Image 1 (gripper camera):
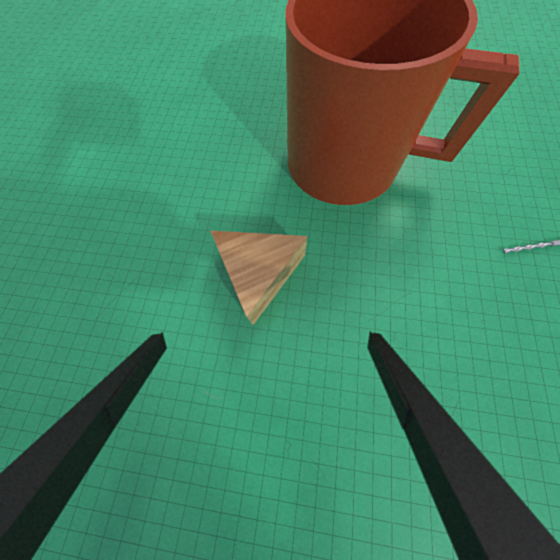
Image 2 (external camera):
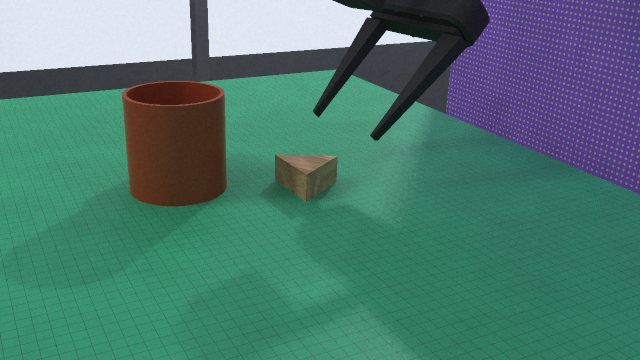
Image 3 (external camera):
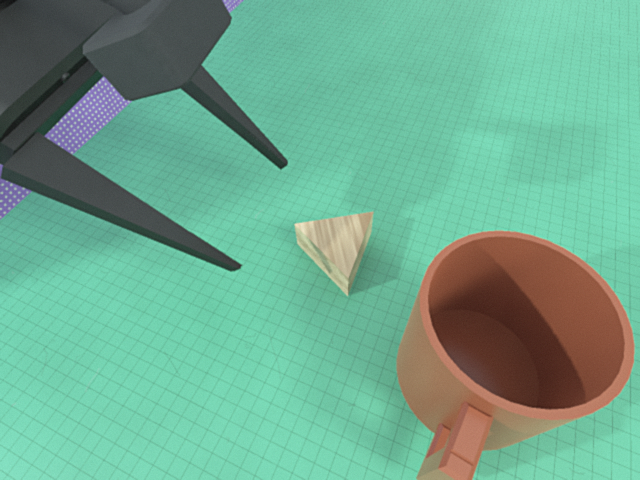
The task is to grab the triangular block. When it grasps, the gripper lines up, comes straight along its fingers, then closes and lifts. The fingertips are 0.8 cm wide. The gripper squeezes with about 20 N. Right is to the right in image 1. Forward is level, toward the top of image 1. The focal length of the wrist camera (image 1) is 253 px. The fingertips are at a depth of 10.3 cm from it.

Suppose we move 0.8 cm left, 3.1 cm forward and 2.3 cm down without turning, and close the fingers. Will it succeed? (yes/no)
no

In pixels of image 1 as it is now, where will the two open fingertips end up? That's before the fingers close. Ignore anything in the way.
(179, 287) and (333, 285)

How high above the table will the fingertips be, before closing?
2.5 cm
